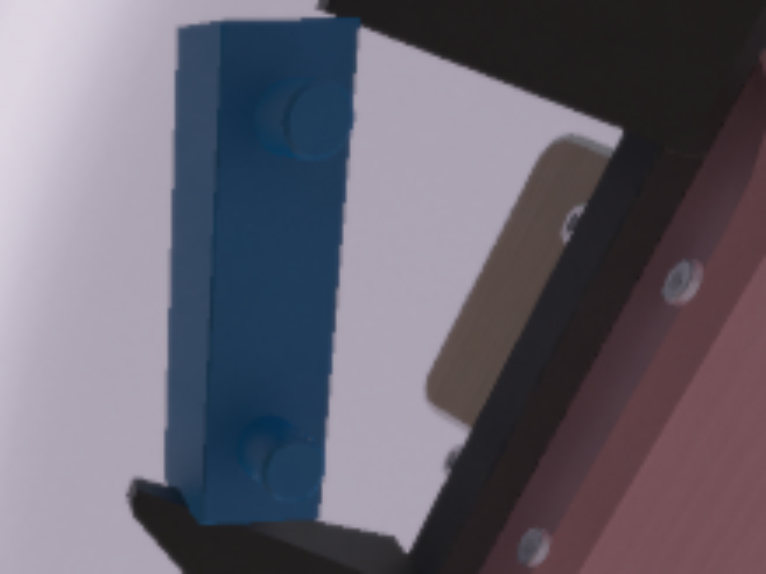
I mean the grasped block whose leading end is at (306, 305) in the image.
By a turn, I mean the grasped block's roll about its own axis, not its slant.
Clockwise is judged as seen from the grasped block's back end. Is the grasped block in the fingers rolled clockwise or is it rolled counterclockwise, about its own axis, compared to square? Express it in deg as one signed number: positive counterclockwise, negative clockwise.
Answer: -19
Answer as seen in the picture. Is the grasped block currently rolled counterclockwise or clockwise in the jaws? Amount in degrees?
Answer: 19° counterclockwise
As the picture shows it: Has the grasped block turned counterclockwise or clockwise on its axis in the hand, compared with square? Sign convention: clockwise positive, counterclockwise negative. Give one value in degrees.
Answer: -19
